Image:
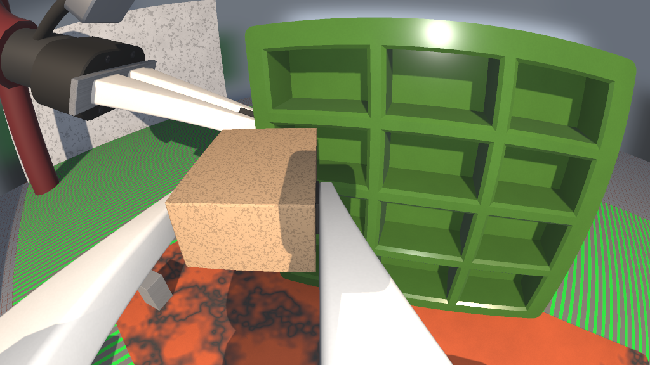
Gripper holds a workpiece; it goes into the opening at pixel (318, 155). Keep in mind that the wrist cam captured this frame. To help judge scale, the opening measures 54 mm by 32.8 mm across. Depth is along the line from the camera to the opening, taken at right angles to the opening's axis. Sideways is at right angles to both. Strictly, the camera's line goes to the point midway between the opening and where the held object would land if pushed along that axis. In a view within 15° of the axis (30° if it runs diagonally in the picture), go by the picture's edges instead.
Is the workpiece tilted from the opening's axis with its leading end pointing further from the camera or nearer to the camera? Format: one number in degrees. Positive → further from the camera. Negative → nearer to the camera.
14.2
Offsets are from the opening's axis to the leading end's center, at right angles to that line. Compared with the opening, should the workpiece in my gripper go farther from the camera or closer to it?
It should go closer to the camera.
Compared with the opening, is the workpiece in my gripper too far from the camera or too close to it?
It's too far from the camera.
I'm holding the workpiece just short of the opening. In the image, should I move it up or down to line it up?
down
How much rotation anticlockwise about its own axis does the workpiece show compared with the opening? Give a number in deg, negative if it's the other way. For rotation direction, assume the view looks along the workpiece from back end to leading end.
-3.1
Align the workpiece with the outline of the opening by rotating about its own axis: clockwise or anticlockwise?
anticlockwise
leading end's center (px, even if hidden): (270, 153)
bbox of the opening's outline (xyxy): [272, 125, 366, 187]
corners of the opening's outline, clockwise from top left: (272, 125), (366, 131), (365, 187), (278, 176)
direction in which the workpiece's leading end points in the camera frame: [0.00, -0.49, 0.87]
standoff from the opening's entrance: 8.9 mm
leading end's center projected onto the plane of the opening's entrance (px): (277, 147)
